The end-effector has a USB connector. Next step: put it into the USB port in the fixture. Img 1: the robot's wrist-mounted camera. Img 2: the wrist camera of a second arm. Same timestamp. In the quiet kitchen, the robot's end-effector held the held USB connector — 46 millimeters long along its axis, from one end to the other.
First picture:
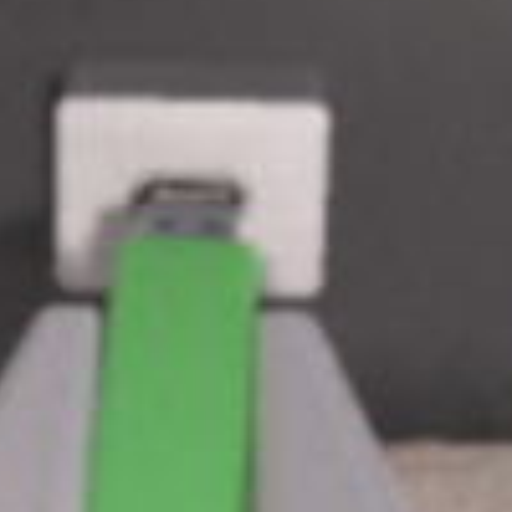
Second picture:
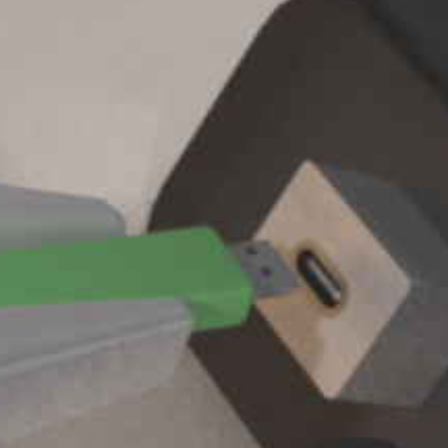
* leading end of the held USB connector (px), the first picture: (190, 213)
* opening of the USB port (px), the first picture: (190, 198)
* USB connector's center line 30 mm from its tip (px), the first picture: (172, 455)
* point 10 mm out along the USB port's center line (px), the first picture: (189, 233)
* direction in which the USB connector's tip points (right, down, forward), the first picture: [0.07, -0.63, 0.78]
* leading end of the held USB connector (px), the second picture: (281, 266)
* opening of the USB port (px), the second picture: (318, 278)
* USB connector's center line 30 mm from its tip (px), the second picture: (36, 300)
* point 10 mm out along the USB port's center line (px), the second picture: (255, 267)
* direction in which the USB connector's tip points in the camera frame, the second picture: [0.85, -0.11, 0.52]
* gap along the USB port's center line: 6.5 mm
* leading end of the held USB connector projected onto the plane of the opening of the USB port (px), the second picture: (322, 273)
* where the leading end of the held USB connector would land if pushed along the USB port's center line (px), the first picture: (190, 190)

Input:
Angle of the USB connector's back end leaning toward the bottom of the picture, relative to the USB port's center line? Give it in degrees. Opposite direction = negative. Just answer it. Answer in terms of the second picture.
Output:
15.1

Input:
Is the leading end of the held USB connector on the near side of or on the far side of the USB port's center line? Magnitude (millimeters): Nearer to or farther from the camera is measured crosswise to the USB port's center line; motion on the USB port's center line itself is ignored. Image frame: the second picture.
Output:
near side, 0.4 mm

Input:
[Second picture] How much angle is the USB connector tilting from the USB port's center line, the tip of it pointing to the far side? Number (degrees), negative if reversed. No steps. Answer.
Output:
-11.8

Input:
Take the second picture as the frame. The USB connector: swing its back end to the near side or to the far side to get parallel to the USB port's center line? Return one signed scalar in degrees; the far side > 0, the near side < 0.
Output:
-11.8

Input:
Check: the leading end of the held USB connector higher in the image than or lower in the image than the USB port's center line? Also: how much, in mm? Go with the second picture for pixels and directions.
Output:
higher, 0.6 mm
